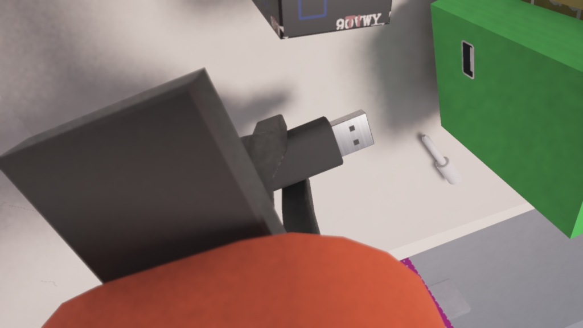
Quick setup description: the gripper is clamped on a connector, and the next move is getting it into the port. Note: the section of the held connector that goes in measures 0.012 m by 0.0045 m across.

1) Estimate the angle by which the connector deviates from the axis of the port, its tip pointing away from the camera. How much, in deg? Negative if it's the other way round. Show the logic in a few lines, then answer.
If it were straight, the connector would be seen about 78° from end-on
It's seen about 79° from end-on
Its back end leans 79 - 78 = 1° further from the camera, so its tip points nearer to the camera
Final answer: -1
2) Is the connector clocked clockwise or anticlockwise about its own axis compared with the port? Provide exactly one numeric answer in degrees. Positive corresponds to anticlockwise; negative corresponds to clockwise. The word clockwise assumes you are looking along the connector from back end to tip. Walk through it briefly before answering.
Across its tip, its midline runs from (363, 110) to (372, 141)
Matched to the port, that would run from (365, 112) to (370, 139)
So it's rolled about 15° anticlockwise
Final answer: 15
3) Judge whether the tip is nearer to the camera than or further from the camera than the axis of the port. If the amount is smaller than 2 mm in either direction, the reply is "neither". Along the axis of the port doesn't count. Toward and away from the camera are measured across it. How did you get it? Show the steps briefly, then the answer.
Tip at (368, 126), port at (467, 59)
Gap along the axis ≈ 43.5 mm
Pushed straight in, it lands at (487, 69)
Its miss has a component of 13.3 px nearer to the camera
Scale that way ≈ 1.68 px/mm
Offset = 13.3 / 1.68 = 7.9 mm
Final answer: nearer
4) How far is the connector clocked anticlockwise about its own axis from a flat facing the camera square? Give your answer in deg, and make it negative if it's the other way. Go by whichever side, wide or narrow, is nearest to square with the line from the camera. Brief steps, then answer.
Across its tip, its midline runs from (363, 110) to (372, 141)
Square to the camera, that would run from (361, 109) to (374, 143)
So it's rolled about 26° clockwise
Final answer: -26
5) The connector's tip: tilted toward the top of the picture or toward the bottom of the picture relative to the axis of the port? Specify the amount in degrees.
down, 4 deg
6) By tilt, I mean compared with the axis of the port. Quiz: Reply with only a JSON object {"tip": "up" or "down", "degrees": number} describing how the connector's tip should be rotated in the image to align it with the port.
{"tip": "up", "degrees": 4}
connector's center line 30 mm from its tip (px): (284, 159)
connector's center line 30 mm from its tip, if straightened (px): (287, 165)
